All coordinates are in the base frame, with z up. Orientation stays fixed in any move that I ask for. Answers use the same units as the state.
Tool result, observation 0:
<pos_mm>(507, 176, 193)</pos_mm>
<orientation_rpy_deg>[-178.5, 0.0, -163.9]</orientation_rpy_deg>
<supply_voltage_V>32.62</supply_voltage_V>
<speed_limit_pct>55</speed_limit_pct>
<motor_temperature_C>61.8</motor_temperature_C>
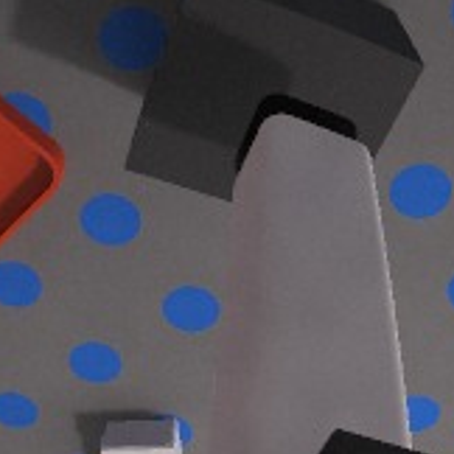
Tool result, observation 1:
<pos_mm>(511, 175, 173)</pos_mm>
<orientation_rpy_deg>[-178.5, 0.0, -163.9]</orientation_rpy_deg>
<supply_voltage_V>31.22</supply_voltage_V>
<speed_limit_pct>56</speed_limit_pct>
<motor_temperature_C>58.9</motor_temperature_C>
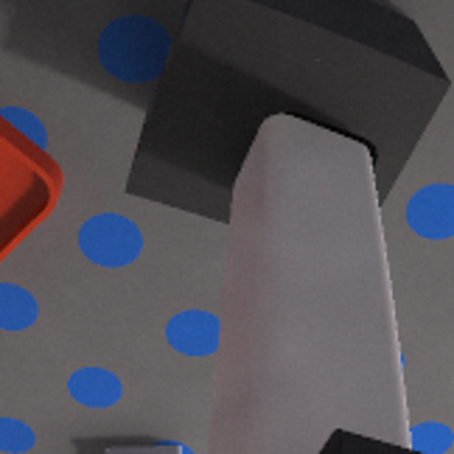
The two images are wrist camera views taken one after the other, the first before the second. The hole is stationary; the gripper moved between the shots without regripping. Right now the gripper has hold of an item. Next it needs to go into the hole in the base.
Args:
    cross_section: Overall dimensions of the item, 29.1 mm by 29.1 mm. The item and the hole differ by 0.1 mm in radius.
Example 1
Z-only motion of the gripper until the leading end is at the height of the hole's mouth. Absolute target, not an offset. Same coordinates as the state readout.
(511, 175, 169)

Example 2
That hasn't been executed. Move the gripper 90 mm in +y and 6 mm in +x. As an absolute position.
(517, 265, 173)

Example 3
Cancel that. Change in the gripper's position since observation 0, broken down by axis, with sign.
(4, -1, -20)

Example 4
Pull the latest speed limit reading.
56%
